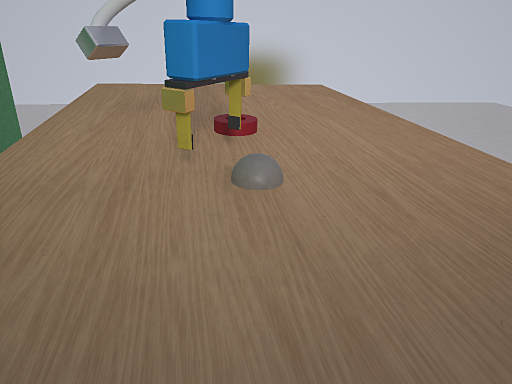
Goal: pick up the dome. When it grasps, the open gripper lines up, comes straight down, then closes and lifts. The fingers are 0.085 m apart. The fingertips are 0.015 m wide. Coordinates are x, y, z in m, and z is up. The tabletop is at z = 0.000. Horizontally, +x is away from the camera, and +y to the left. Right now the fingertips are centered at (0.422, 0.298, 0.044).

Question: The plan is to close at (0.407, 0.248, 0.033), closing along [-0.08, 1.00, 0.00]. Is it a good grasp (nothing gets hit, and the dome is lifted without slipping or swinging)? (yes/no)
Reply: no
